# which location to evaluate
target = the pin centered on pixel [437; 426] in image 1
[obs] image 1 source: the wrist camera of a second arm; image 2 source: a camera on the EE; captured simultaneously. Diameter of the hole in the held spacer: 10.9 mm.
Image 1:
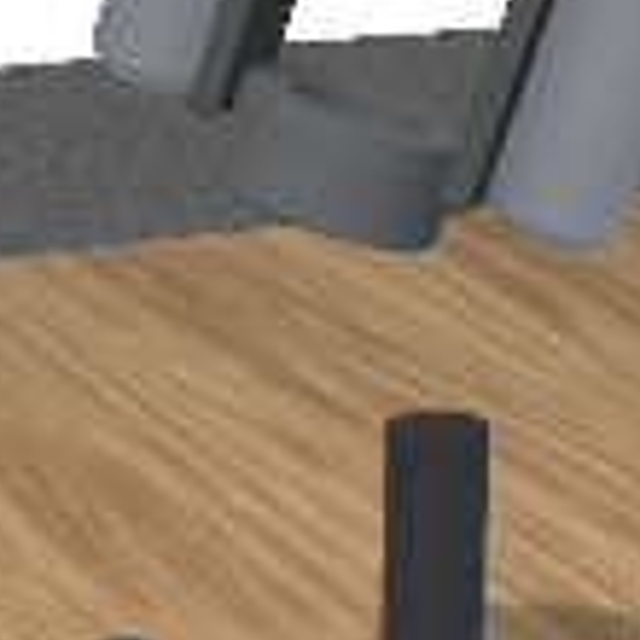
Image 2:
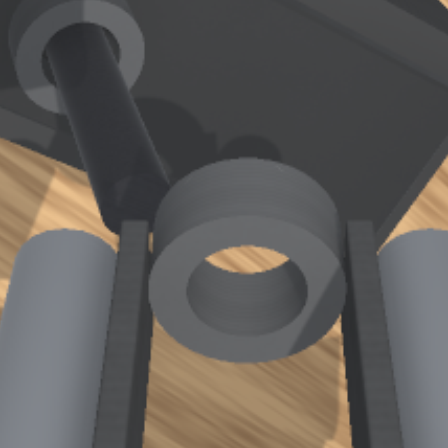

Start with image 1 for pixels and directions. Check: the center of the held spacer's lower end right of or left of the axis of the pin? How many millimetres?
Left, 8.9 mm
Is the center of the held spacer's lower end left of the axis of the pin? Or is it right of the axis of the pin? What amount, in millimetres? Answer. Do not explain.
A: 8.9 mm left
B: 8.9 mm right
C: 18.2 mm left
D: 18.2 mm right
A
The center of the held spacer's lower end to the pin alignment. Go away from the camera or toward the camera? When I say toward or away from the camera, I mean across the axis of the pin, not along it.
Away
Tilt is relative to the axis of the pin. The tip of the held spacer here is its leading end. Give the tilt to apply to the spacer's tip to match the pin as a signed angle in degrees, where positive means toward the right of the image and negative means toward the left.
+18°
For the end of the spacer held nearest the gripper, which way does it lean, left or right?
right
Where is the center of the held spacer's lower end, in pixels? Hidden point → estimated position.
(325, 206)
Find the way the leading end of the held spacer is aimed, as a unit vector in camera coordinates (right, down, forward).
[-0.30, 0.86, 0.41]
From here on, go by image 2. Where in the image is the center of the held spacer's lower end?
(247, 230)
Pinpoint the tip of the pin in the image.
(137, 205)
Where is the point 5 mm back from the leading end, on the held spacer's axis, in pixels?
(247, 267)
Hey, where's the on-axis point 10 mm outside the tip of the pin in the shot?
(159, 261)
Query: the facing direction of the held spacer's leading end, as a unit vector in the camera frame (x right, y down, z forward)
[0.00, -0.48, 0.88]
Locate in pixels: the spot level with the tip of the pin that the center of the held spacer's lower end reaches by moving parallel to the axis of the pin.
(193, 124)
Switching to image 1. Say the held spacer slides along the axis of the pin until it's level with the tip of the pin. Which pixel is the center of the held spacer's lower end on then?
(323, 452)
